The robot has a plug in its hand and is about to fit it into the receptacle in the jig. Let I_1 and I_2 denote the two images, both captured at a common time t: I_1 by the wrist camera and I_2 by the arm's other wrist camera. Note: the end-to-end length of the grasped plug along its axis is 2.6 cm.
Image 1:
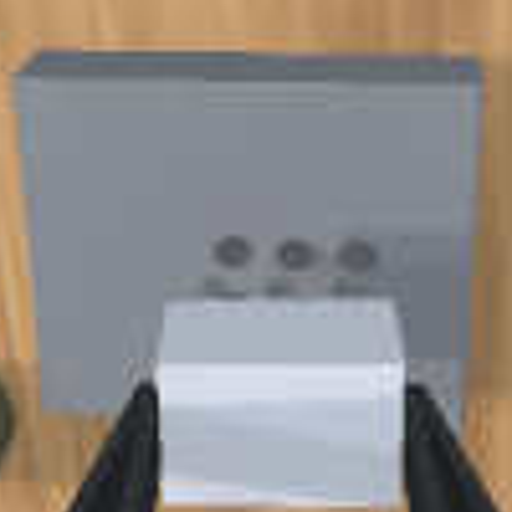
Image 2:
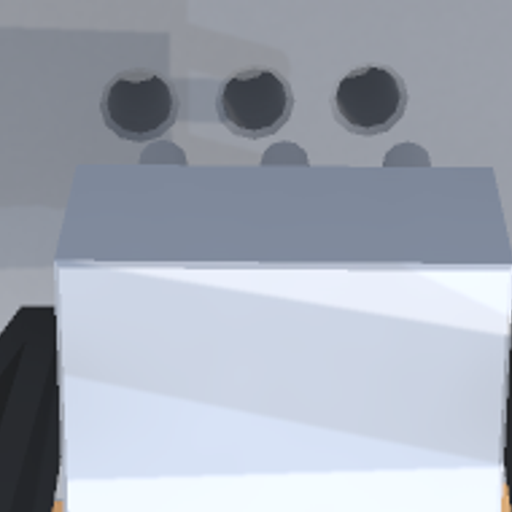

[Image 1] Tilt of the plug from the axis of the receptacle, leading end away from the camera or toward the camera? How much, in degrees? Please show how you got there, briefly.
If it were straight, the plug would be seen about 30° from end-on
It's seen about 29° from end-on
Its tail end leans 30 - 29 = 1° toward the camera, so its leading end points away from the camera
So: away, 1°
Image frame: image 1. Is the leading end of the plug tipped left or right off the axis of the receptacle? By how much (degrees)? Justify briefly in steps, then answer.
Leading end at (279, 318)
20 mm back along its center line: (280, 409)
If it were straight, that would be at (263, 410)
The difference has a component of 16.7 px right
At about 9.39 px/mm, that's 16.7 / 9.39 = 1.8 mm
Its tail end leans asin(1.8 / 20) = 5° that way, so its leading end points left
So: left, 5°
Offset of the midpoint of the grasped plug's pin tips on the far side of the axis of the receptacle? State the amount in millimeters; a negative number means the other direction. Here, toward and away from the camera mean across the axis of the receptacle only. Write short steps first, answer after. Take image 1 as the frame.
Image 1: leading end at (279, 318), receptacle at (296, 285)
Image 2: leading end at (284, 219), receptacle at (254, 155)
Let g be the gap along the axis, d the offset away from image 1's camera, and s the offset to the right in image 1
s ≈ -1.3 mm
In image 1 it looks 4.3 mm out along the axis: 0.47 g + 0.88 d + 0.01 s = 4.3
In image 2 it looks 4.5 mm out along the axis: 0.37 g - 0.87 d - 0.32 s = 4.5
Solving: g = 10.0 mm, d = -0.4 mm
So: -0.4
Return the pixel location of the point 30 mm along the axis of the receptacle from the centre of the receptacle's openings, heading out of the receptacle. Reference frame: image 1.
(274, 417)
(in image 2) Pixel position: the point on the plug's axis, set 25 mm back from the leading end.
(282, 398)
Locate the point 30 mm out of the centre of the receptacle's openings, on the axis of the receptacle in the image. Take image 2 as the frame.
(294, 344)
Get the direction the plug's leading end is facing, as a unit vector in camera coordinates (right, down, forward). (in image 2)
[0.01, -0.40, 0.92]
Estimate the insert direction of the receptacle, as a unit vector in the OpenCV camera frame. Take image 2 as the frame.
[-0.08, -0.39, 0.92]
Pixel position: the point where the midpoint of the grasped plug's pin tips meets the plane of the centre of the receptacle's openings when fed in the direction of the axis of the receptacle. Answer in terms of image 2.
(271, 164)
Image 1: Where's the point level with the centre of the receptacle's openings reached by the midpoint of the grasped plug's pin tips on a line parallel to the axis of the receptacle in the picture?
(286, 280)
